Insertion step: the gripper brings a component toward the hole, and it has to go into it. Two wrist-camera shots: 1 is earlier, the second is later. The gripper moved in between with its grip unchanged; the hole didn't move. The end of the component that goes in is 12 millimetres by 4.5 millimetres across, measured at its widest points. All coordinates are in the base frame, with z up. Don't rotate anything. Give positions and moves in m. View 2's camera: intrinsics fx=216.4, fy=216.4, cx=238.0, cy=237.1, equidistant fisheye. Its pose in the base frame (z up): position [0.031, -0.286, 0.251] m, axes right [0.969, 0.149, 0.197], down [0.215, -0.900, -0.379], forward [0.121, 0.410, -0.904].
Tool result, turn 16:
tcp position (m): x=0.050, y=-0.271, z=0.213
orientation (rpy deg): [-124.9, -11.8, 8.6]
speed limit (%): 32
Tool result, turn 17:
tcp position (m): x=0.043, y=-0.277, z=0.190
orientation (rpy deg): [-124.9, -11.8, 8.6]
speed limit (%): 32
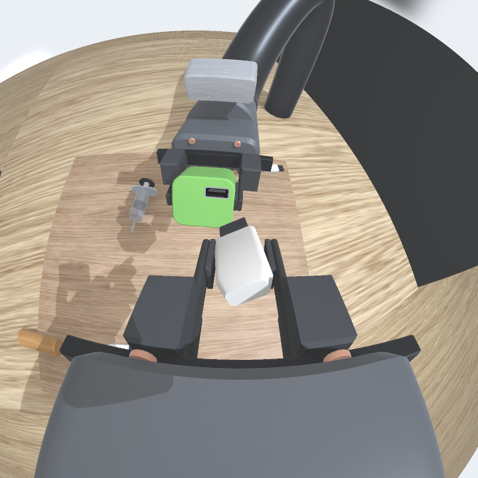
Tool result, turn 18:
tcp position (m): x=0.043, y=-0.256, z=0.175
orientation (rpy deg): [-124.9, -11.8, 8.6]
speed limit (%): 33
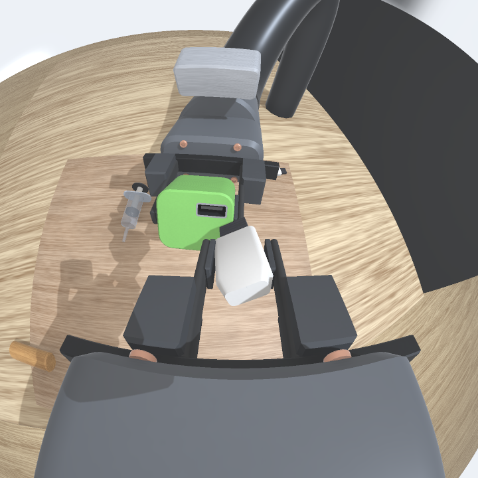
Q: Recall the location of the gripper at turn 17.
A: x=0.043, y=-0.277, z=0.190
